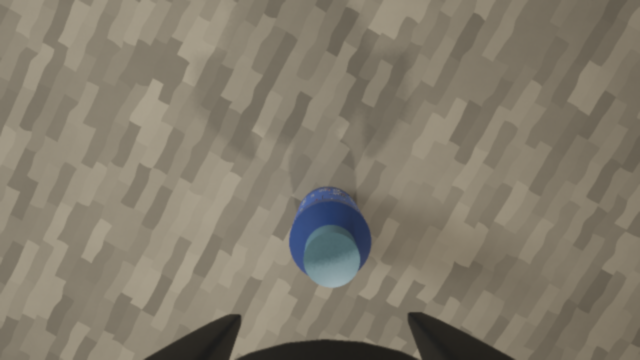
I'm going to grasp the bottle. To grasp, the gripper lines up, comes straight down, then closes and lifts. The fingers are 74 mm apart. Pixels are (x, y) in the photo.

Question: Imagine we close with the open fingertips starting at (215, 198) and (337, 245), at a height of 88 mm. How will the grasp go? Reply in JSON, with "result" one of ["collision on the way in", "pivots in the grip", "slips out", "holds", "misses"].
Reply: {"result": "collision on the way in"}
